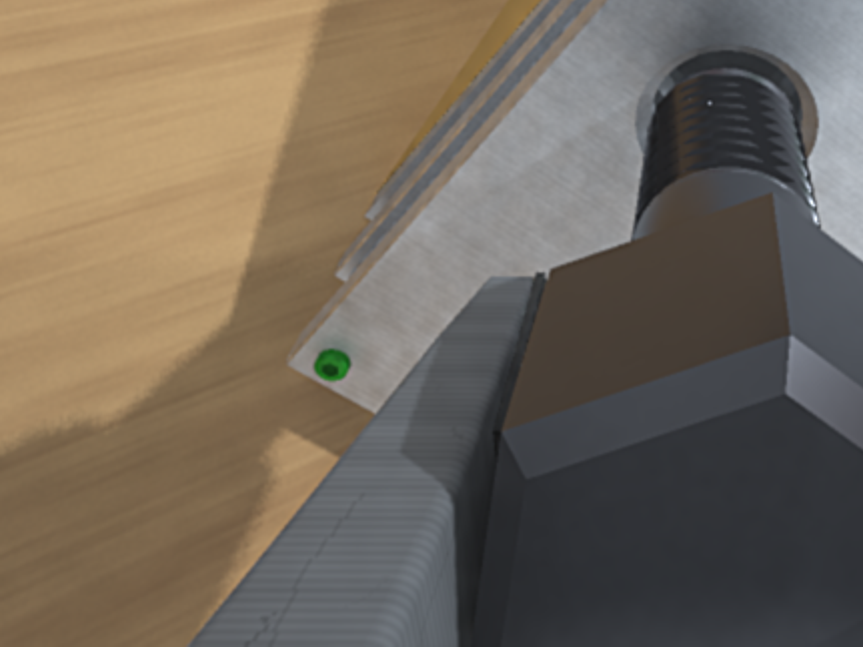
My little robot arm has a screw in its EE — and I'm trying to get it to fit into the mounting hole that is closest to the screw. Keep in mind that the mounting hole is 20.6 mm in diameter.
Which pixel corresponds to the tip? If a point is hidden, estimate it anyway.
(724, 135)
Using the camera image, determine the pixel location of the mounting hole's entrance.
(726, 125)
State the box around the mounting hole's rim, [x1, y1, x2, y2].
[650, 57, 803, 188]
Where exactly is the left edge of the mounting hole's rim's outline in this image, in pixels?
(650, 124)
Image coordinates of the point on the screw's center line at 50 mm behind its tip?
(731, 410)
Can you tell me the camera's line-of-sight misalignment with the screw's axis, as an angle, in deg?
24.6°
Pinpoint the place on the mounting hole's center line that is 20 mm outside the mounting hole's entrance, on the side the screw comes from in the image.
(725, 224)
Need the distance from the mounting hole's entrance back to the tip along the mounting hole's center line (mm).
4 mm
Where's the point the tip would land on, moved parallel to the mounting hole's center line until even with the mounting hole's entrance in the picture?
(724, 116)
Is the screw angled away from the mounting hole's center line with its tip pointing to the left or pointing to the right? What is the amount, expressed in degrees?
left, 1.0°
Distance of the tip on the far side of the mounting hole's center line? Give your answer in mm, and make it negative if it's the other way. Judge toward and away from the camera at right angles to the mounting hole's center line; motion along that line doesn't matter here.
-1
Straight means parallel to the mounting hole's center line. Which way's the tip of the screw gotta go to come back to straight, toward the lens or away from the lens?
Toward
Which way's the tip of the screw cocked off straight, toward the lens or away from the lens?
Away
